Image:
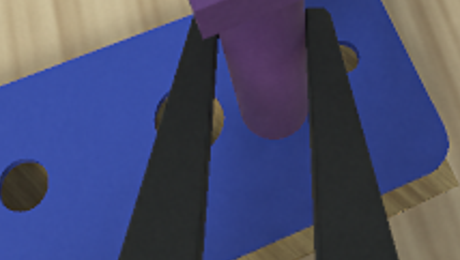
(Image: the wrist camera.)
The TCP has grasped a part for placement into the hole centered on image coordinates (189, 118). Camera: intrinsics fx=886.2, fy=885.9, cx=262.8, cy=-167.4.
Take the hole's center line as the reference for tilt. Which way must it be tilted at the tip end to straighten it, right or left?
left
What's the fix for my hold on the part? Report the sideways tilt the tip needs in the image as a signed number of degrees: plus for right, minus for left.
-4°
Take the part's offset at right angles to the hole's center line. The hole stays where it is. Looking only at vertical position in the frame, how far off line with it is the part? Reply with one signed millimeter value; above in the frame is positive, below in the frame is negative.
+1.5 mm
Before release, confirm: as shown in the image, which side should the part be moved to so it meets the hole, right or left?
Left
